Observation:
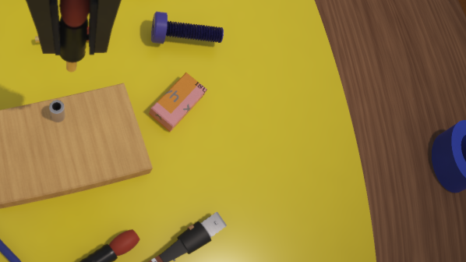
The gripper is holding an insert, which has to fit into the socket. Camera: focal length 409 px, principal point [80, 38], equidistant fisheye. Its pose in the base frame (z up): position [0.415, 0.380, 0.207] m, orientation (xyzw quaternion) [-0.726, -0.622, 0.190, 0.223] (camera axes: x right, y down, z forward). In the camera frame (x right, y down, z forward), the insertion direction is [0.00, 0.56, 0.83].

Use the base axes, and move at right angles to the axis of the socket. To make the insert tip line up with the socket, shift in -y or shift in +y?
-y
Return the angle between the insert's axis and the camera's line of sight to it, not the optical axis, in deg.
33
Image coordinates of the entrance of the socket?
[56, 106]
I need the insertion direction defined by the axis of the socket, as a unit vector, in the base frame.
[0.00, 0.00, -1.00]
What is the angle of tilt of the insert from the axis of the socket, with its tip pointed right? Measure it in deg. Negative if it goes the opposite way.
-3
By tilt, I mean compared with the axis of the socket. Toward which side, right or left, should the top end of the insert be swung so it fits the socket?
left
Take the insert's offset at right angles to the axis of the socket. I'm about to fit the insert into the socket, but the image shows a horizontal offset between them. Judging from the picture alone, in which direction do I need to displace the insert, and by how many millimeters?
Left, 7.5 mm.
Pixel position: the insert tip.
[71, 68]
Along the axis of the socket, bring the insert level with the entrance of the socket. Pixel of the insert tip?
[73, 117]
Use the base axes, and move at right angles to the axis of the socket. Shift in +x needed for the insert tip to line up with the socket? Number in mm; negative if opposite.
-7.2
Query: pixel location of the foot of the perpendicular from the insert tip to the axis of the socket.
[50, 54]
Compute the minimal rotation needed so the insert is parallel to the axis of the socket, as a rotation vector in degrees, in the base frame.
[3, 3, 0]
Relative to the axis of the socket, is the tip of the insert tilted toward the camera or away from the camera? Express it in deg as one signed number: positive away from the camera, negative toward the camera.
-3
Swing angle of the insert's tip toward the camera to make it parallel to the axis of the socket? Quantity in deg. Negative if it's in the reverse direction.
-3
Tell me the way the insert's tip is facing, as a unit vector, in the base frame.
[0.05, -0.06, -1.00]
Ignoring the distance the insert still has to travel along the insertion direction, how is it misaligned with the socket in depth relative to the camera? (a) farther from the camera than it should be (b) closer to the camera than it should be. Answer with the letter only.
b
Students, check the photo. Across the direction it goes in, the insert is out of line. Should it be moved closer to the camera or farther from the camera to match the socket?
Farther
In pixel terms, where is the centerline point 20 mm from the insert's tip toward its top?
[73, 35]
